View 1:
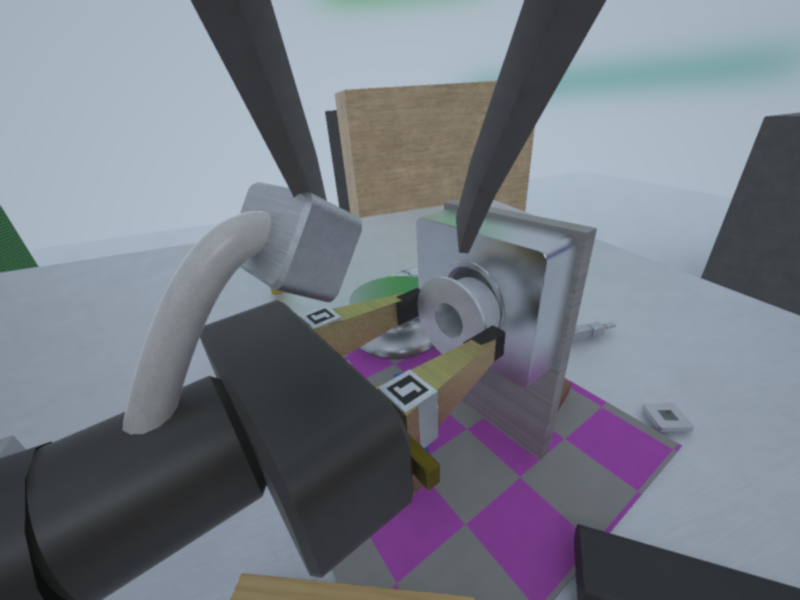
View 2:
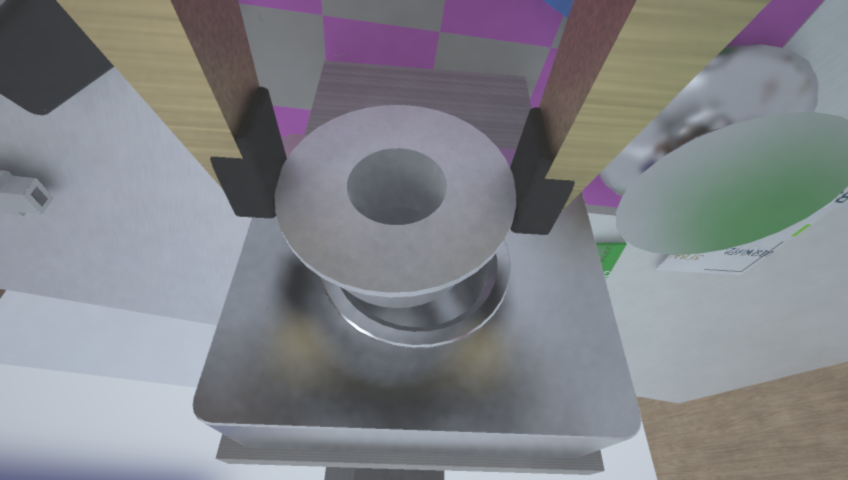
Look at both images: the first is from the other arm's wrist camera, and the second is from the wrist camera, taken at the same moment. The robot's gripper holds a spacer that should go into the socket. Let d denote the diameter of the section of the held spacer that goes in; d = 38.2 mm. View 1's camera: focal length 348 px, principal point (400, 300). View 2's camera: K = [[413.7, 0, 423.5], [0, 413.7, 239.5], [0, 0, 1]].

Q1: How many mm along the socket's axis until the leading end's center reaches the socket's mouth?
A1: 2.1 mm
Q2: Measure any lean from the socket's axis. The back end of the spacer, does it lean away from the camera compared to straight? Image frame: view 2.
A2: No
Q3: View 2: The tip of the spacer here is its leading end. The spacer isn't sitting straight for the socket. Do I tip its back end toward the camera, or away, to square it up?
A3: Away
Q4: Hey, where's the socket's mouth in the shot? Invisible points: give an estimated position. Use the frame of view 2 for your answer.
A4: (416, 254)
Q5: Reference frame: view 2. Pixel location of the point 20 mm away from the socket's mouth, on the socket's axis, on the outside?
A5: (421, 205)
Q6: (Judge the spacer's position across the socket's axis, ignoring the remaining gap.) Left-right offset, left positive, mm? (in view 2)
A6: 4.8 mm
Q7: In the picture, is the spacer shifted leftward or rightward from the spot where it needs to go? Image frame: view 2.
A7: It's shifted leftward.
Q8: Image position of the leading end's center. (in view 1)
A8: (473, 307)
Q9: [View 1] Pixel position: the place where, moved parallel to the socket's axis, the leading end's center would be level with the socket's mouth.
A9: (475, 306)
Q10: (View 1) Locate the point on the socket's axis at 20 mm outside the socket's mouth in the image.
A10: (446, 311)
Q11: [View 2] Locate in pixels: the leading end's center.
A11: (399, 240)
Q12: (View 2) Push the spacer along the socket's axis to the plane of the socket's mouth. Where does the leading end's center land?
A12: (399, 244)
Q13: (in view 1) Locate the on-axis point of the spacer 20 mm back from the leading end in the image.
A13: (451, 319)
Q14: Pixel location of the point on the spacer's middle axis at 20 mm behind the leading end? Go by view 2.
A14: (397, 191)
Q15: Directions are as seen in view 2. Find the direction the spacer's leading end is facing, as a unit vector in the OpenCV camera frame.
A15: [-0.03, 0.54, 0.84]
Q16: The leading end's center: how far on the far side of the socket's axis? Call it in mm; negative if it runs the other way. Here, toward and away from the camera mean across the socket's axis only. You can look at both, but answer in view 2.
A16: 2.7
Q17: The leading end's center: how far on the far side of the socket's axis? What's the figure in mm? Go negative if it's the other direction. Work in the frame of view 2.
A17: 2.7
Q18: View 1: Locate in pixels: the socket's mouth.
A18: (469, 299)
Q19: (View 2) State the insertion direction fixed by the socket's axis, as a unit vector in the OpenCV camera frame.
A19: [-0.07, 0.57, 0.82]
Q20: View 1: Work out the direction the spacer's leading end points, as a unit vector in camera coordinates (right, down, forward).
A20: [0.76, -0.33, 0.56]
